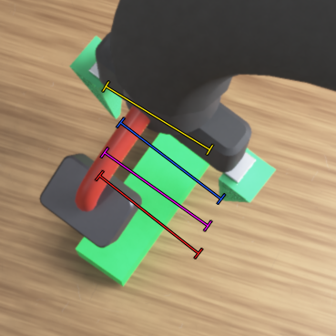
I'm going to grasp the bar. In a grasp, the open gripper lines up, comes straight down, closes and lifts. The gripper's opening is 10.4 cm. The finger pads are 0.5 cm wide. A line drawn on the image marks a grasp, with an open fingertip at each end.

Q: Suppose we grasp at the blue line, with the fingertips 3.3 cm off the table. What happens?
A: The fingers miss it, and close on air.
